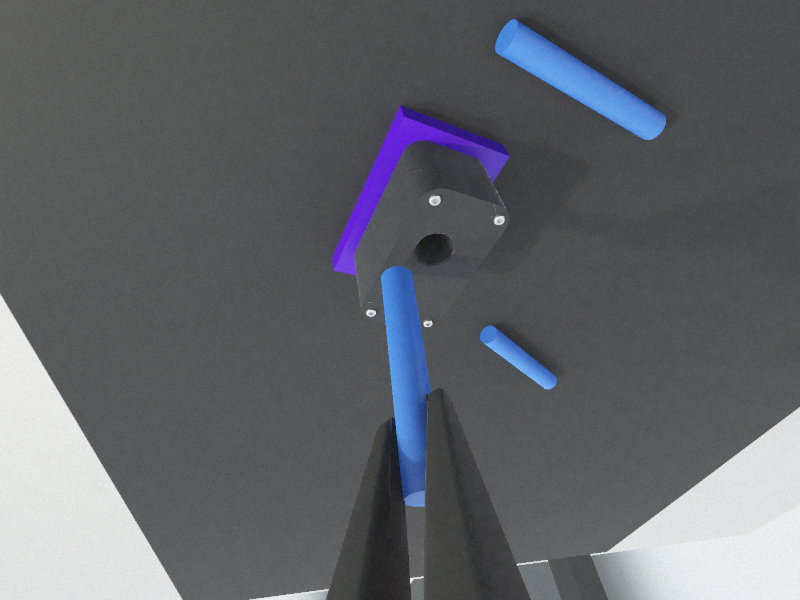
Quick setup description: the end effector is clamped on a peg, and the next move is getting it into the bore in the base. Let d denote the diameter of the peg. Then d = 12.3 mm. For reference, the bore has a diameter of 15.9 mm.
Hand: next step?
Tilt the peg's rear end 4 deg to the right, pivoting on its tip. Shift the peg 17 mm to the right. Then slide it straight in.
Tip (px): [396, 277]
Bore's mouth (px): [434, 250]
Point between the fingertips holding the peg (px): [413, 409]
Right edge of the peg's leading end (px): [412, 273]
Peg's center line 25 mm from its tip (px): [403, 327]
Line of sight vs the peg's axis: 46 deg
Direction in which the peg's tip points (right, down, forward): [-0.10, -0.74, 0.66]
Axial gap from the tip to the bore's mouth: 10 mm
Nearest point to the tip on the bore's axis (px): [439, 266]
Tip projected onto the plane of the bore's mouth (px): [393, 261]
